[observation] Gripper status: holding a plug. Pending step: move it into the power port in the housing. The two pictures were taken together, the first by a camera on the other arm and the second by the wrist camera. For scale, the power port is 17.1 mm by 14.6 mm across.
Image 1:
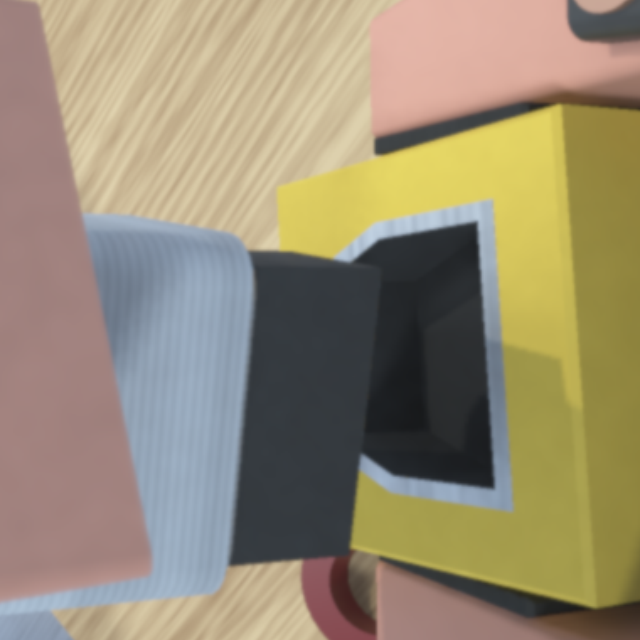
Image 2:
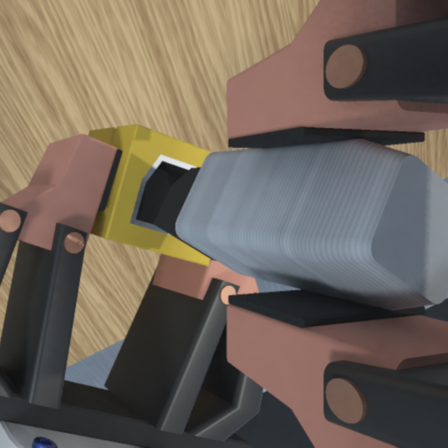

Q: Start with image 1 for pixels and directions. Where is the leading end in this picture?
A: [294, 384]

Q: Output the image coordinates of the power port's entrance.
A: [401, 356]

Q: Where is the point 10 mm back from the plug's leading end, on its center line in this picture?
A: [152, 388]

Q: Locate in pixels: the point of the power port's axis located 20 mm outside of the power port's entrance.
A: [152, 365]

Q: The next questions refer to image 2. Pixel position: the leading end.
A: [196, 211]

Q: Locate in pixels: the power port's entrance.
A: [174, 198]

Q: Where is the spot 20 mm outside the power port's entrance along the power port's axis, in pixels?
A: [235, 206]

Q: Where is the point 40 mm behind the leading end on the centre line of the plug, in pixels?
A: [396, 228]

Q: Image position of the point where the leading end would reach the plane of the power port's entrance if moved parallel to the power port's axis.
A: [166, 206]

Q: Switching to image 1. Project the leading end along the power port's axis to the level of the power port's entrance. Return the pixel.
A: [429, 377]

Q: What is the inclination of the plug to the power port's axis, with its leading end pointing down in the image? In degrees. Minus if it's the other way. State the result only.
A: 1

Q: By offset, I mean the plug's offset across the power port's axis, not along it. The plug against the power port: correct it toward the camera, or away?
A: away

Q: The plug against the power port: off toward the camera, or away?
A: toward the camera

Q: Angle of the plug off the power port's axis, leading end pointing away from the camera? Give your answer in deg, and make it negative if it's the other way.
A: -3

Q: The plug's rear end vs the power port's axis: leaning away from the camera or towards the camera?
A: away

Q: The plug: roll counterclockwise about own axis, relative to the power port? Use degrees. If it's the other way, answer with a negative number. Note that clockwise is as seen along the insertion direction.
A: -13
